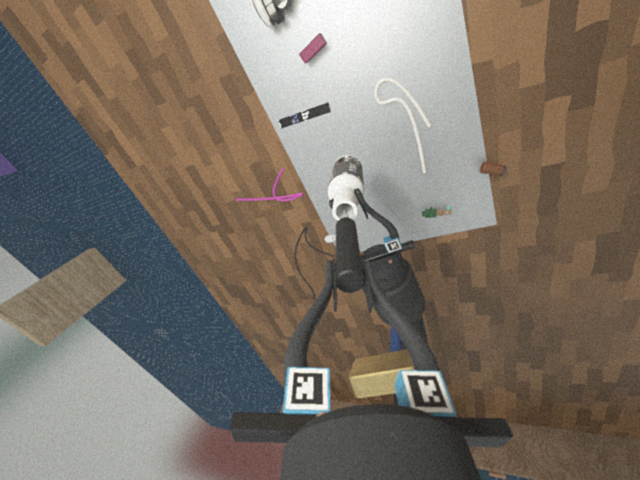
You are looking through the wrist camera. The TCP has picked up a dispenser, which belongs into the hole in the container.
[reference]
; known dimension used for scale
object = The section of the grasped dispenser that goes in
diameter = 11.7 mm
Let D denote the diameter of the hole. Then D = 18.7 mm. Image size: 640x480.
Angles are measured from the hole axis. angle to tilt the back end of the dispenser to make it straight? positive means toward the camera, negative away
-3°
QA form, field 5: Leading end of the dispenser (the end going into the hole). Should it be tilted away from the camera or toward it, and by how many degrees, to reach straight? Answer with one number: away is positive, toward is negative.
-3°
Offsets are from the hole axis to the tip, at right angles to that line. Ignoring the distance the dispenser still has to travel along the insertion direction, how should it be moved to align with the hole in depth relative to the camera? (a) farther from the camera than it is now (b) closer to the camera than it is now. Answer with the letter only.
a
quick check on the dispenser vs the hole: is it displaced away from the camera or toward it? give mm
toward the camera, 3.6 mm
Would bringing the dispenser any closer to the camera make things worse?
Yes
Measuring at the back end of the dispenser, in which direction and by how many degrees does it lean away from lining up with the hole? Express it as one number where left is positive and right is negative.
-3°
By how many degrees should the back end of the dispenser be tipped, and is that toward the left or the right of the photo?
3°, toward the left.
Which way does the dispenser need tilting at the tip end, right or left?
Right
